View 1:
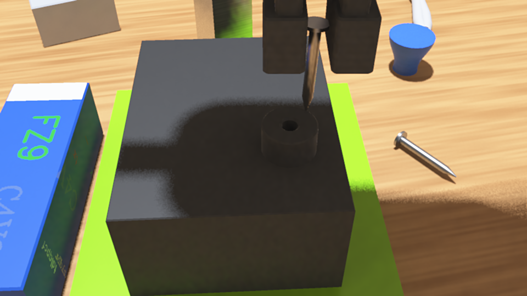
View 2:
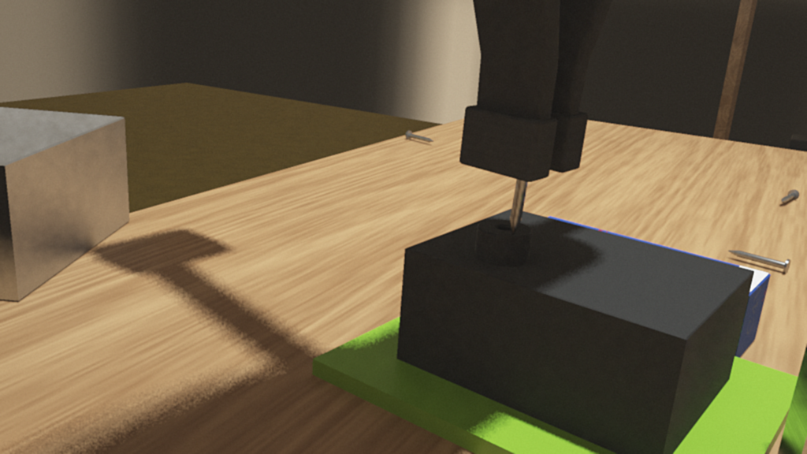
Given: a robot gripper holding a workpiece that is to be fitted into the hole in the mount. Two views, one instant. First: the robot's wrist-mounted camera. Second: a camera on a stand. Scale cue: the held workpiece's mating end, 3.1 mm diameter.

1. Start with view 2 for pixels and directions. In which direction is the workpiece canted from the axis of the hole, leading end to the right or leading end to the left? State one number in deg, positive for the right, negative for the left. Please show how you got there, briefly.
Leading end at (512, 235)
10 mm back along its center line: (518, 201)
If it were straight, that would be at (517, 199)
The difference has a component of 1.7 px to the right
At about 3.77 px/mm, that's 1.7 / 3.77 = 0.5 mm
Its top leans asin(0.5 / 10) = 3° that way, so its leading end points to the left
Answer: -3
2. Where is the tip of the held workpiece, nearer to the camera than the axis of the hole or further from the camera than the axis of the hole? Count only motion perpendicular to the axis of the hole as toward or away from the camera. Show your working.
View 2: leading end at (512, 235), hole at (505, 227)
View 1: leading end at (305, 110), hole at (289, 124)
Let g be the gap along the axis, d the offset away from view 2's camera, and s the offset to the right in view 2
s ≈ 2.4 mm
In view 2 it looks -1.8 mm out along the axis: 0.96 g + 0.3 d = -1.8
In view 1 it looks 4.2 mm across the axis (right is positive): -0.83 d - 0.56 s = 4.2
Solving: g = 0.2 mm, d = -6.7 mm
Answer: Nearer
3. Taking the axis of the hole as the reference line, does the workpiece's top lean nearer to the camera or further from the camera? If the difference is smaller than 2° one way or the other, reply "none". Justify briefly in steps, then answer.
Leading end at (512, 235)
10 mm back along its center line: (518, 201)
If it were straight, that would be at (517, 199)
The difference has a component of 0.8 px nearer to the camera
At about 0.97 px/mm, that's 0.8 / 0.97 = 0.8 mm
Its top leans asin(0.8 / 10) = 5° that way, so its leading end points further from the camera
Answer: Nearer
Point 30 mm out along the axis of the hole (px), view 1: (294, 26)
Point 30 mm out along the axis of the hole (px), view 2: (517, 121)
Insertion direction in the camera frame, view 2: [-0.07, 0.95, 0.31]
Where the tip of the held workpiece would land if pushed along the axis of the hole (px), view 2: (512, 235)
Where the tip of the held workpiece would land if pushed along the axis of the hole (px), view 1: (305, 110)
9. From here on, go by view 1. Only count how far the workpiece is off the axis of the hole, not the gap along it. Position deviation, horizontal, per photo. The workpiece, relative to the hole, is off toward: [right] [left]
Right
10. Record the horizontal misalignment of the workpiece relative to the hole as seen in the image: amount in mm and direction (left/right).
4.1 mm right
